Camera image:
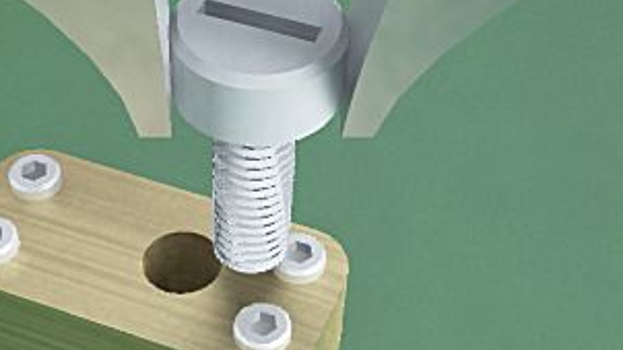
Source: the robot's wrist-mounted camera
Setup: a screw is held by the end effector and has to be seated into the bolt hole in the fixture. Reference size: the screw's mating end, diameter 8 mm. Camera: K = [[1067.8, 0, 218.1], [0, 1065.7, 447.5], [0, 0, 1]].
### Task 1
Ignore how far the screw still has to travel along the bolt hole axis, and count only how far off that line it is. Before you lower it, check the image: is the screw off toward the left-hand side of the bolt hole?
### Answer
No
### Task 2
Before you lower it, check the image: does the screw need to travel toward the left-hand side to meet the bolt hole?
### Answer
Yes
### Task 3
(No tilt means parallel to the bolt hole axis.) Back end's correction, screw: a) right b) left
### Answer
b
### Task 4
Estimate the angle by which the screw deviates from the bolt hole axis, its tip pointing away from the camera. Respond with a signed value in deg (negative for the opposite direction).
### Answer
-1
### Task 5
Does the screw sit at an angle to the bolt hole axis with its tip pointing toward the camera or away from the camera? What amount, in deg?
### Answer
1° toward
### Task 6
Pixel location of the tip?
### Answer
(250, 246)
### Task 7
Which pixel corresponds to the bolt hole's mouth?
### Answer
(182, 262)
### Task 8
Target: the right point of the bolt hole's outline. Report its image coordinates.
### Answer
(222, 260)
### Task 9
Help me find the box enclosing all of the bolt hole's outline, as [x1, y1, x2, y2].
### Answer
[141, 231, 222, 294]
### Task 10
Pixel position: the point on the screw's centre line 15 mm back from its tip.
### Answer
(254, 135)
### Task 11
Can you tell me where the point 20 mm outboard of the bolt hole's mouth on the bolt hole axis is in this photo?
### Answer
(169, 119)
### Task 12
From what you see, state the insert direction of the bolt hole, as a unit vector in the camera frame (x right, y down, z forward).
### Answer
[0.03, 0.50, 0.86]
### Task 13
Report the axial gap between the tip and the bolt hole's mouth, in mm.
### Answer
2.7
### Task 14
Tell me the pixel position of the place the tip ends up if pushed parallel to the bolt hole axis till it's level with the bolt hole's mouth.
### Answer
(250, 262)
